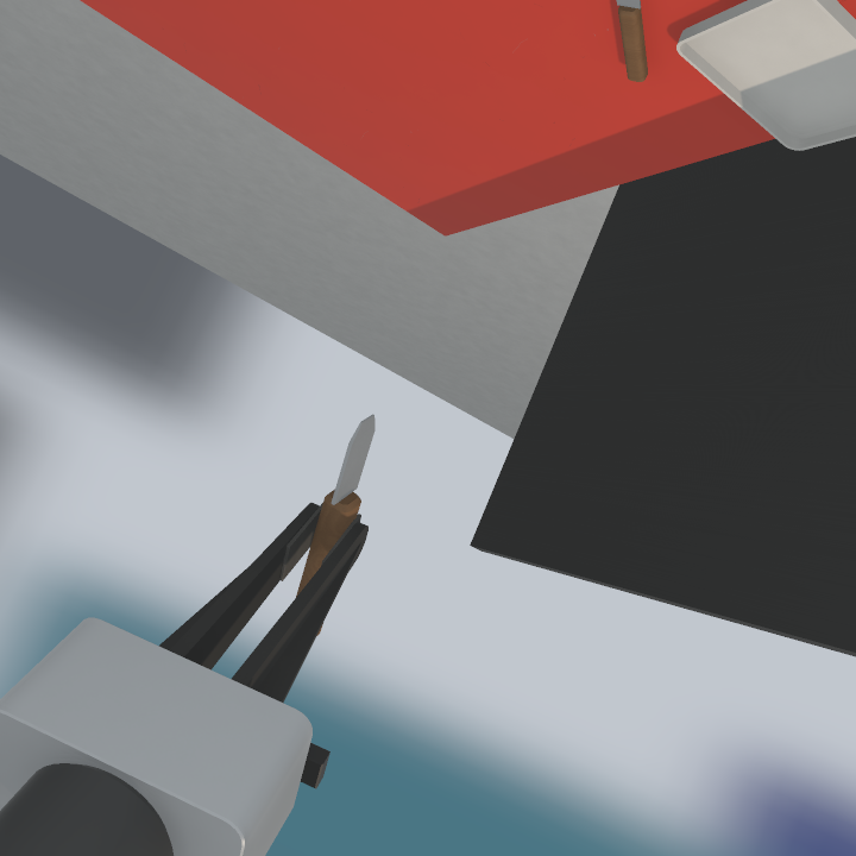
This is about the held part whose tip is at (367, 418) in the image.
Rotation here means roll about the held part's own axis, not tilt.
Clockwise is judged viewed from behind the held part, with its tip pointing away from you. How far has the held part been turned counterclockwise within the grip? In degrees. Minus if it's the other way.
+10.6
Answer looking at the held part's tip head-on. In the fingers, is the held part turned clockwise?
Yes
